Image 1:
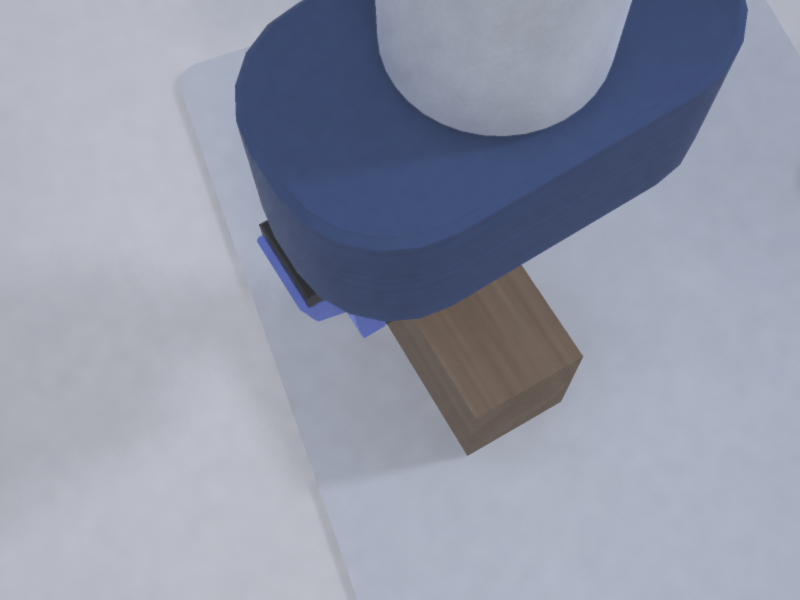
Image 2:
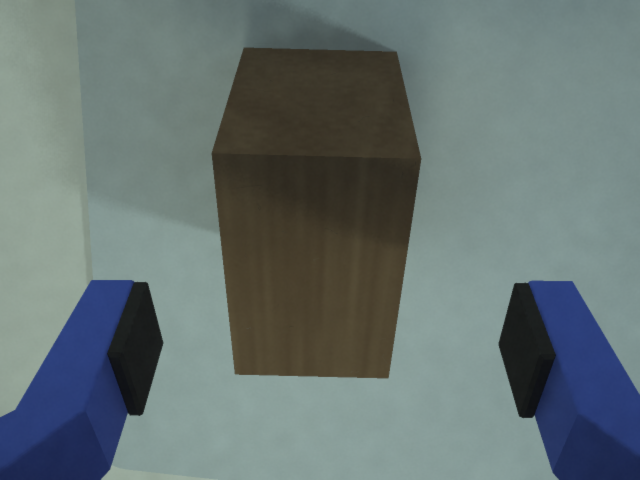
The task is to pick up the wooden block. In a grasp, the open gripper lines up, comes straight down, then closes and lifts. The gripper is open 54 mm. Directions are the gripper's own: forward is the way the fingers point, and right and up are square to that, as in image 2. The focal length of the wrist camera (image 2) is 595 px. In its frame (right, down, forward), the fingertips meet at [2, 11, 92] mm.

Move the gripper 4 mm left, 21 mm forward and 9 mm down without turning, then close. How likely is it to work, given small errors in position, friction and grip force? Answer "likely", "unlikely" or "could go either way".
likely

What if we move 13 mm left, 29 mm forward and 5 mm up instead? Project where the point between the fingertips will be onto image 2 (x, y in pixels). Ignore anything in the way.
[260, 182]

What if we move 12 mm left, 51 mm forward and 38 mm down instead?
[285, 276]

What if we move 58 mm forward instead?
[330, 132]

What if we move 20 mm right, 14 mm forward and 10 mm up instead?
[450, 204]

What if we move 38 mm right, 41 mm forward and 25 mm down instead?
[490, 260]

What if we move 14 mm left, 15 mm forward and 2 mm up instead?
[249, 241]
